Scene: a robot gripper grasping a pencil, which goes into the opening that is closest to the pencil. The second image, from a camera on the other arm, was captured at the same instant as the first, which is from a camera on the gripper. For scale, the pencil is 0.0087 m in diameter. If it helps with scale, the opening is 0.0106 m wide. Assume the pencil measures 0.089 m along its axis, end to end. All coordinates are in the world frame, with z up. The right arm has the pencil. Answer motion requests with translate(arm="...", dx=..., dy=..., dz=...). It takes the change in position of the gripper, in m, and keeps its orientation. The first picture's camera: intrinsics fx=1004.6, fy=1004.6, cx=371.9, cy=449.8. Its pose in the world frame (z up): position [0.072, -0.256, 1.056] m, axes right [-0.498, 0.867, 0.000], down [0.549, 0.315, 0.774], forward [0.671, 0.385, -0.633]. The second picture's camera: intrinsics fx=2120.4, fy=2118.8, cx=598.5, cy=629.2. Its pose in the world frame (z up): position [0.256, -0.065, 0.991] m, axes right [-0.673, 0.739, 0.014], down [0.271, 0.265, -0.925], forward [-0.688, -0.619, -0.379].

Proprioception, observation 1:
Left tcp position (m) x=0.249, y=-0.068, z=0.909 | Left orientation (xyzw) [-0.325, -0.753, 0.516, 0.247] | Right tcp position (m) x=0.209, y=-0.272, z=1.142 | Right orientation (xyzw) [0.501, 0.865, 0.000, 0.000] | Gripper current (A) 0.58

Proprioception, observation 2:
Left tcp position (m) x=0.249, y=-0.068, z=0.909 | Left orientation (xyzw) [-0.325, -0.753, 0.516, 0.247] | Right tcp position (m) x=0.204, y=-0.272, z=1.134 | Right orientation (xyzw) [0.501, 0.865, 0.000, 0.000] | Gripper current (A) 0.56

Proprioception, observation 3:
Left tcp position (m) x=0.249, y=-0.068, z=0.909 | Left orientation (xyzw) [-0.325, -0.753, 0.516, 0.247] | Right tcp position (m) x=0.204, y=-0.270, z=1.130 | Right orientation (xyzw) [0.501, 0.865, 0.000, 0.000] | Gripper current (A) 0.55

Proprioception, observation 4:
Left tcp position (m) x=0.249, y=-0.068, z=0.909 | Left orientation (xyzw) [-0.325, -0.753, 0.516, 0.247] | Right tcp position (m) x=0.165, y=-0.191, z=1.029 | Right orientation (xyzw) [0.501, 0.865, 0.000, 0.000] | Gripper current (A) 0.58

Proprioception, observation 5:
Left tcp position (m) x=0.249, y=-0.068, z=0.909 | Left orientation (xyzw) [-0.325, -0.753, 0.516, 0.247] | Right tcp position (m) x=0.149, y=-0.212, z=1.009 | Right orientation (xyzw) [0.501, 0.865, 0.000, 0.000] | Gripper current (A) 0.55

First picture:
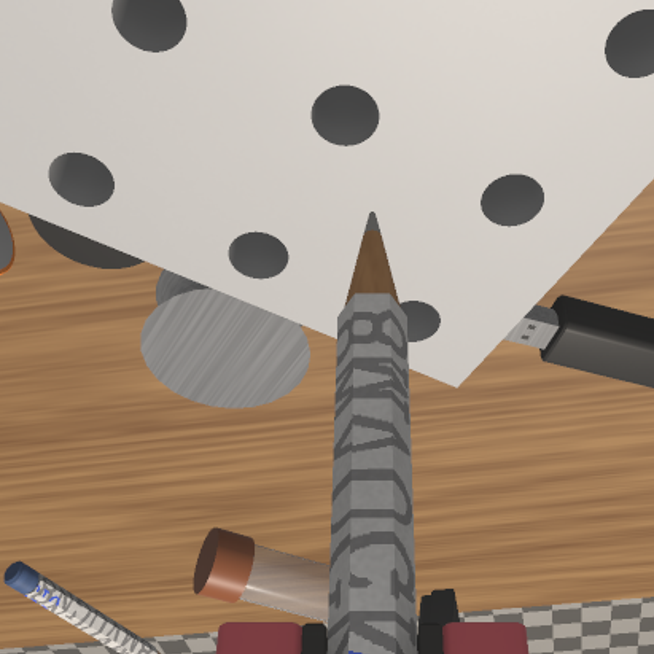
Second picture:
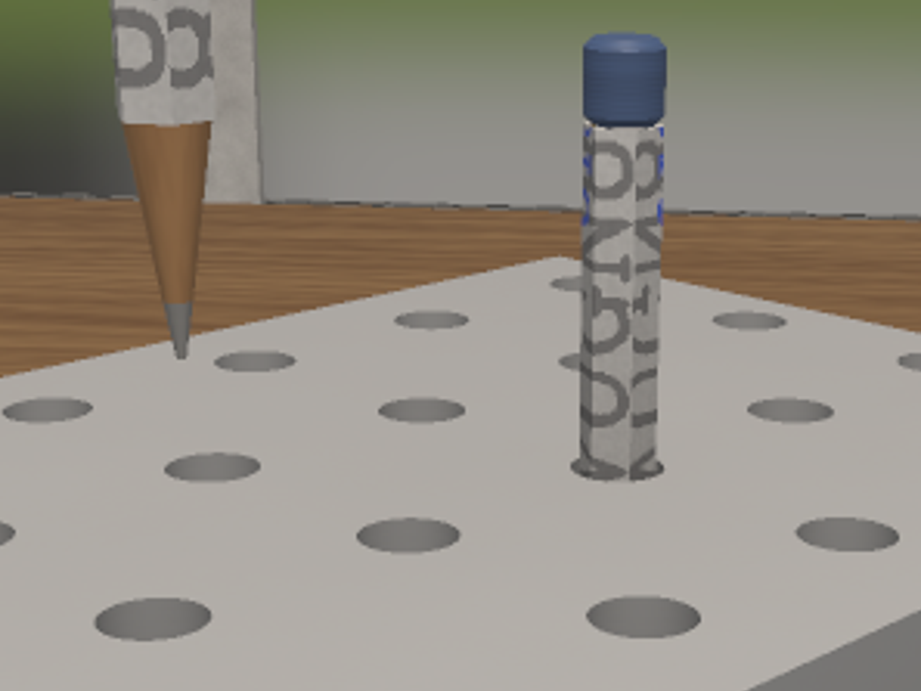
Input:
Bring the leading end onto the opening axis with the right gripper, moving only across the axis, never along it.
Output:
translate(arm="right", dx=0.002, dy=-0.003, dz=0.000)
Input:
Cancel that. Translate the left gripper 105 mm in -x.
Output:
translate(arm="left", dx=-0.105, dy=0.000, dz=0.000)
